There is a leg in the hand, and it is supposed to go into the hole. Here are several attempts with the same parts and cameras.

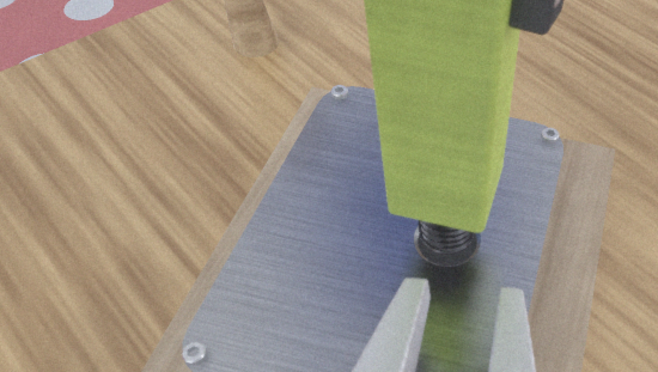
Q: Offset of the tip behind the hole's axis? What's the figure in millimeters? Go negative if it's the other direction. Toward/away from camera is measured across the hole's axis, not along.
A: 0.2
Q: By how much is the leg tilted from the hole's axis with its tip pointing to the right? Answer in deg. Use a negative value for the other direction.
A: 0
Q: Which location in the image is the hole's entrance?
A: [447, 238]
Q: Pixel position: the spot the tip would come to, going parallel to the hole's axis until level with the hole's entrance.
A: [446, 238]
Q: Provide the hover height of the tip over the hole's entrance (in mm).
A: 2.3

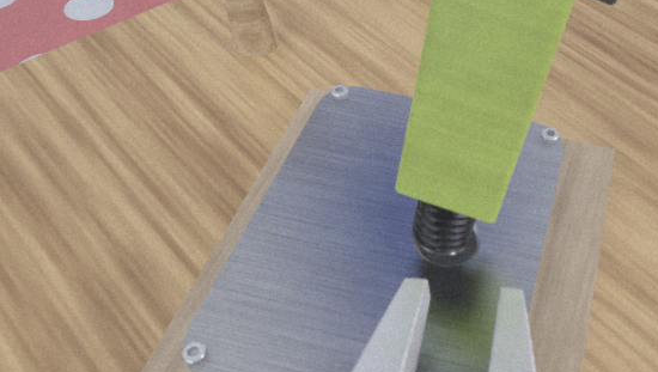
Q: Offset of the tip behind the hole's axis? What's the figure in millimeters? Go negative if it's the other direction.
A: -5.7
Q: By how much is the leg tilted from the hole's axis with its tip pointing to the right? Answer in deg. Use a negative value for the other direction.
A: -12
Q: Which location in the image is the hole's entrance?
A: [447, 238]
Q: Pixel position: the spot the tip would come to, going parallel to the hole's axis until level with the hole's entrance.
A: [439, 254]
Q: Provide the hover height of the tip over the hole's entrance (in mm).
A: 8.3

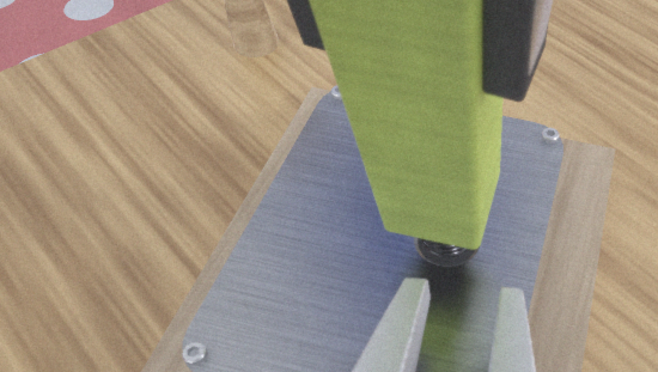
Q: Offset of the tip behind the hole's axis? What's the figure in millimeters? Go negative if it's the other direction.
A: 0.0
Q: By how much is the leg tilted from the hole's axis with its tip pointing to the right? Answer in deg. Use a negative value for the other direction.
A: 4
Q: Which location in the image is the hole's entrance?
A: [447, 238]
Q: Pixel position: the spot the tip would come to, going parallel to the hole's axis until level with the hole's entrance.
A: [447, 238]
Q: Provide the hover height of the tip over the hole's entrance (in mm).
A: 2.3

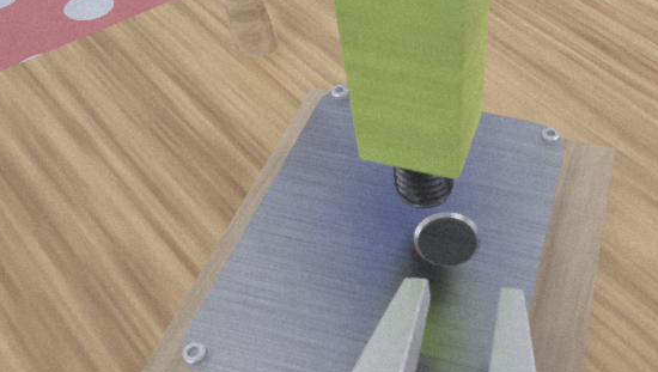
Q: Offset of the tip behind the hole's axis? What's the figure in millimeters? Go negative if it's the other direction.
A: 6.4
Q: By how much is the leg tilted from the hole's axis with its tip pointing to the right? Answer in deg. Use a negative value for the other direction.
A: 0
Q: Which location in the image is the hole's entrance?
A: [447, 238]
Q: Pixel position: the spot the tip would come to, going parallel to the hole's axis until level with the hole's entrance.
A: [425, 221]
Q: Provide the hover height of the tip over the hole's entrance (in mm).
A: 14.8

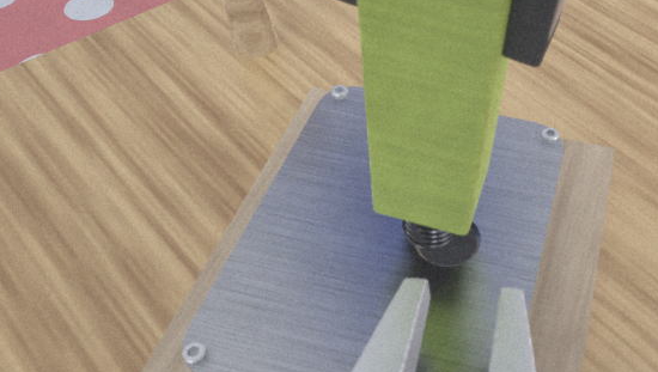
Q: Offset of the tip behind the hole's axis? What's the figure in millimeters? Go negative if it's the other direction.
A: 2.2
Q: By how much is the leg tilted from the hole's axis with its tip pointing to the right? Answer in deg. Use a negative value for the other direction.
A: -3
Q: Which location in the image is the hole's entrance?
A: [447, 238]
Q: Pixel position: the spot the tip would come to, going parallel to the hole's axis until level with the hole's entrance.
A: [429, 232]
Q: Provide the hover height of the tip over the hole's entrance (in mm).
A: 2.0

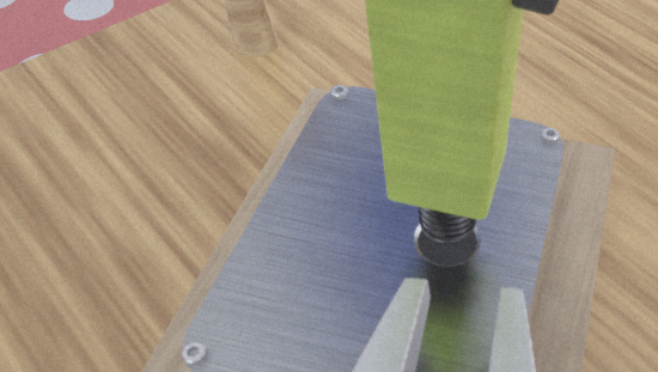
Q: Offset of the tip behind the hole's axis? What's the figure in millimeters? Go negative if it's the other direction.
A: 0.0
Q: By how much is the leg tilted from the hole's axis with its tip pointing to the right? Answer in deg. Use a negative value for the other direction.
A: 0
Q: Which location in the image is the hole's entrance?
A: [447, 238]
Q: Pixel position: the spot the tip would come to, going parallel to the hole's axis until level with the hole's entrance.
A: [447, 238]
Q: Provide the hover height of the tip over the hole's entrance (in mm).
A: 7.6
